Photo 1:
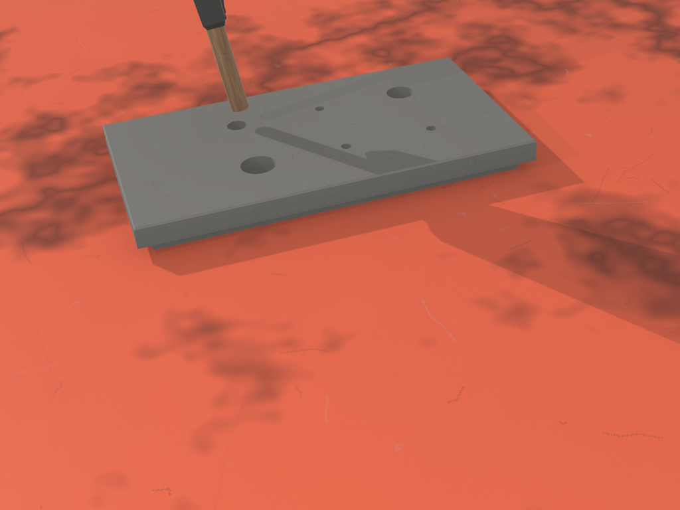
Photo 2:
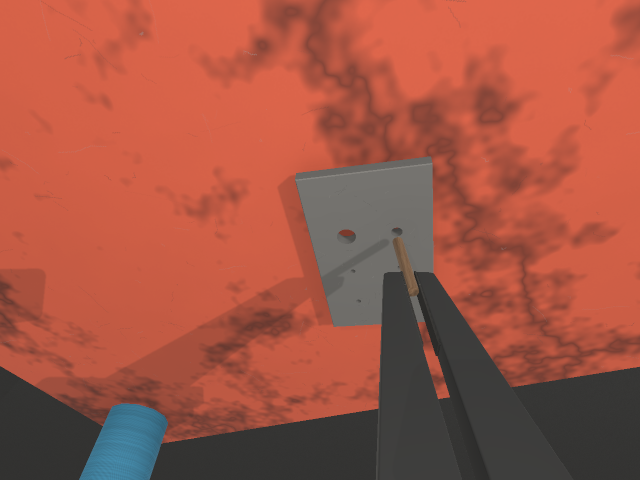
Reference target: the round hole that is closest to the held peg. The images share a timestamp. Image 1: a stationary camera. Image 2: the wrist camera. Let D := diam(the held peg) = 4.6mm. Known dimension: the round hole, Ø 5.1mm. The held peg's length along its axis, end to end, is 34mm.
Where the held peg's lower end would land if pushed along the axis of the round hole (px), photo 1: (242, 124)
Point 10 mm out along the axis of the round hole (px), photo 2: (398, 247)
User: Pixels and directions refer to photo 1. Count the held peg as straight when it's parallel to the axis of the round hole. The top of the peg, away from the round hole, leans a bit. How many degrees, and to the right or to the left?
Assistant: 9° to the left
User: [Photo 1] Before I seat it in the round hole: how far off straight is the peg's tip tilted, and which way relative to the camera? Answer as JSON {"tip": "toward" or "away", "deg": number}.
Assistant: {"tip": "toward", "deg": 5}
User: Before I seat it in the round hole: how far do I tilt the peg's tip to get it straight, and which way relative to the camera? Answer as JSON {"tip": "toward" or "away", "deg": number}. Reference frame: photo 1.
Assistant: {"tip": "away", "deg": 5}
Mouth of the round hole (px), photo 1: (236, 125)
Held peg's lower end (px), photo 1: (240, 108)
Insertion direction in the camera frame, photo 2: [0.08, -0.68, 0.73]
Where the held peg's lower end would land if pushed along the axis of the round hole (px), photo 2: (396, 234)
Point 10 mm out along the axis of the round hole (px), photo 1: (232, 90)
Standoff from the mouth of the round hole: 5 mm
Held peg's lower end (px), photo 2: (397, 241)
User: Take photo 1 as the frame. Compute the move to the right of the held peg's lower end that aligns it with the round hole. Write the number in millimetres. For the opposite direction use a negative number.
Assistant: -1
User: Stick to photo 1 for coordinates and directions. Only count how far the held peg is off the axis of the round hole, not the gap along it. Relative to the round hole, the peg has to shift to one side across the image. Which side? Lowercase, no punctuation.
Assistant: left
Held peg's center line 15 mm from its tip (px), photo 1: (223, 53)
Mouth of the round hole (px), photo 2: (396, 232)
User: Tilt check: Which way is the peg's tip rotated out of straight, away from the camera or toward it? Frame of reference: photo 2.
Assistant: The tip is rotated 8° away from the camera.
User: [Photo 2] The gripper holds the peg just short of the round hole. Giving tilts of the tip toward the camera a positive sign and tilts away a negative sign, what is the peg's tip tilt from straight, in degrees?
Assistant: -8°
